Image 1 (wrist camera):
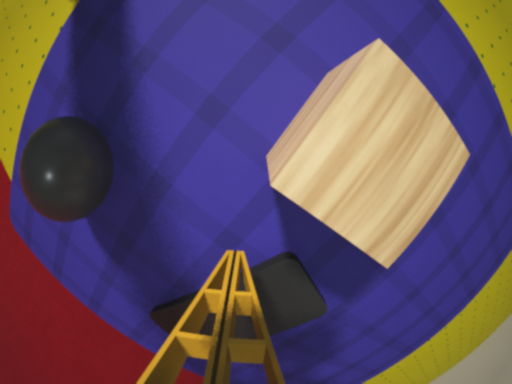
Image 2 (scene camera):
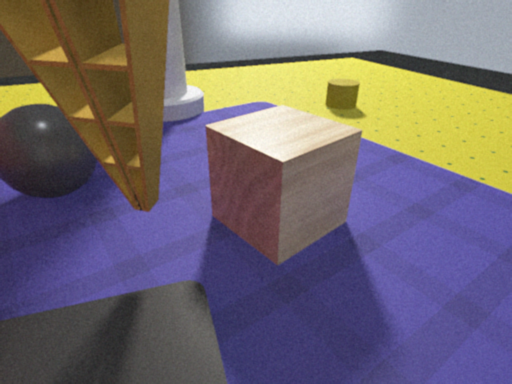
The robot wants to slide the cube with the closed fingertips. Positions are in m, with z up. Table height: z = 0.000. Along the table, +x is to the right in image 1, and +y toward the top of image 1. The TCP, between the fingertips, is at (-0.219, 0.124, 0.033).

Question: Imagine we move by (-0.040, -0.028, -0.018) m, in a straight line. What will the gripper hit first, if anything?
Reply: Nothing

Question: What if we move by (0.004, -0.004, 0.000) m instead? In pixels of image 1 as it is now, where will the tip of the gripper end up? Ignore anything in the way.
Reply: (244, 264)

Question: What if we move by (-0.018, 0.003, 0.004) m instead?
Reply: (196, 256)
